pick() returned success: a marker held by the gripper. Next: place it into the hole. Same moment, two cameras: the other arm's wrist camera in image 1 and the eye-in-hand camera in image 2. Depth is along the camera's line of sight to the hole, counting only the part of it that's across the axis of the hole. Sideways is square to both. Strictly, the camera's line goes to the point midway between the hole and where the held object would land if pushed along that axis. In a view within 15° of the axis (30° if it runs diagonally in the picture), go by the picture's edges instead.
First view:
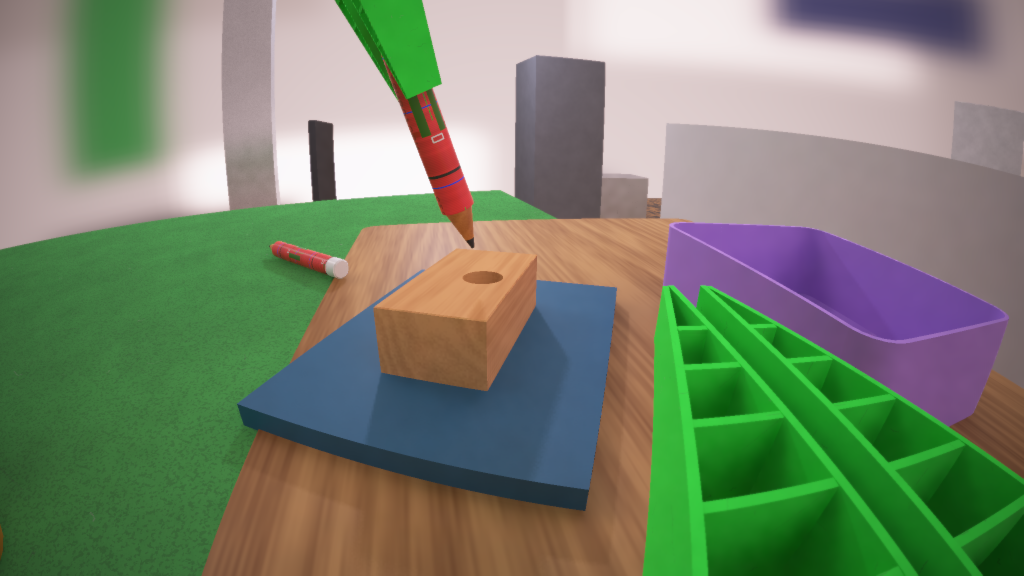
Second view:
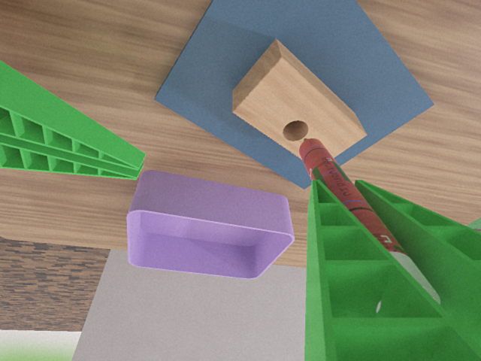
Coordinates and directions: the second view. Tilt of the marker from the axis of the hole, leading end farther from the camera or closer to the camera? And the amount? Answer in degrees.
Farther, 20.4°
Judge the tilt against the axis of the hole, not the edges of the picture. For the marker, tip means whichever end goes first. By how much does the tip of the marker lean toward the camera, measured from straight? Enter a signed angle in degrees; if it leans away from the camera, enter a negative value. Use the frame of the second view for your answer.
-20.4°
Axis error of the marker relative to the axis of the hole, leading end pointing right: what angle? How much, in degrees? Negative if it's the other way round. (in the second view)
-4.7
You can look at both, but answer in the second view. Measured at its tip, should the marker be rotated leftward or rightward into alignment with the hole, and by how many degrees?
Rightward, 4.7°
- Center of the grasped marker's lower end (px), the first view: (472, 247)
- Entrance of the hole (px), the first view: (482, 277)
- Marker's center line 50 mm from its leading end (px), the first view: (433, 143)
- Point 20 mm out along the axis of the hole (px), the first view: (482, 234)
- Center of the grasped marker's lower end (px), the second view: (304, 139)
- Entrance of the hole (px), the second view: (295, 131)
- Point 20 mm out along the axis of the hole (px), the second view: (300, 149)
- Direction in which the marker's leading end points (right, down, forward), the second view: [0.06, -0.46, 0.89]
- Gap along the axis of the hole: 13.4 mm
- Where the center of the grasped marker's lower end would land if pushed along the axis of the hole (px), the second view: (301, 127)
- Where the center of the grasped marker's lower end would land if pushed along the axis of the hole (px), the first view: (473, 275)
